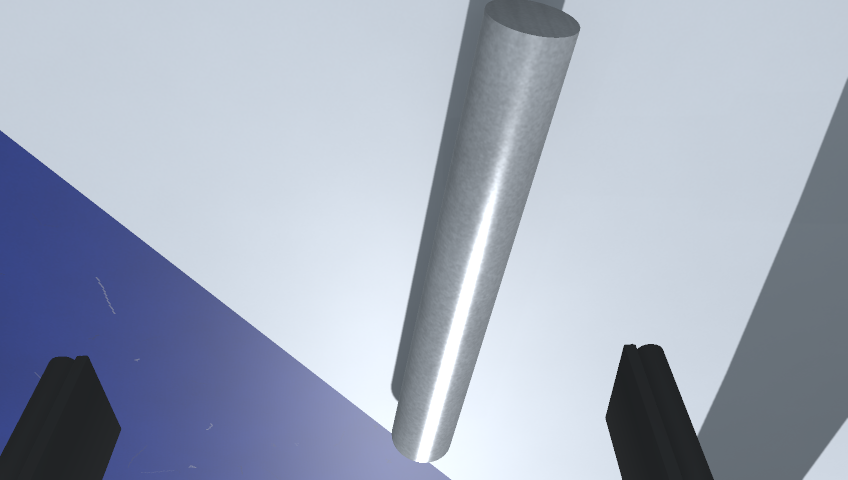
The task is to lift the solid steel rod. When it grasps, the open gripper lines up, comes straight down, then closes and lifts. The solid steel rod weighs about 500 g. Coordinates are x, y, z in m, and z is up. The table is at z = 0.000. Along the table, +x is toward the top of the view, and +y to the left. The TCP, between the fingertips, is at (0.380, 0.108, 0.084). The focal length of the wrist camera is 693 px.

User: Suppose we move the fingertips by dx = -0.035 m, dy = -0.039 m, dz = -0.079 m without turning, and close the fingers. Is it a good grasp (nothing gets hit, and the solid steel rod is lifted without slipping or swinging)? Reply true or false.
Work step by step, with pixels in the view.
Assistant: Open fingertips: (354, 259) and (659, 253)
Their height above the table: 0.005 m
Way in: clear.
The fingers overlap it by 0.018 m from their tips.
Width at the pads: 0.024 m
Once gripped, the pads press on it head-on.
Weight: about 500 g
Center of mass: (463, 276), 0.002 m horizontally from the middle of where it's gripped
The pads can hold that.
Answer: true

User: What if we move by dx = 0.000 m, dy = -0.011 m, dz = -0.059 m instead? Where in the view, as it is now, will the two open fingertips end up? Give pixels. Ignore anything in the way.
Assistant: (230, 203) and (601, 196)
